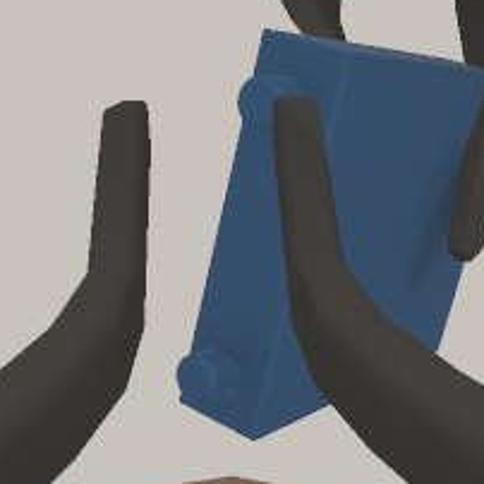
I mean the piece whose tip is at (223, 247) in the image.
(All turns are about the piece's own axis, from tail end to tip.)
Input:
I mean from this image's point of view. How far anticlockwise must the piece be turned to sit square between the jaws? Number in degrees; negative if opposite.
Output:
16
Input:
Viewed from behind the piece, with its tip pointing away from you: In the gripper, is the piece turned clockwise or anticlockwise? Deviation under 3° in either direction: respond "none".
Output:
anticlockwise
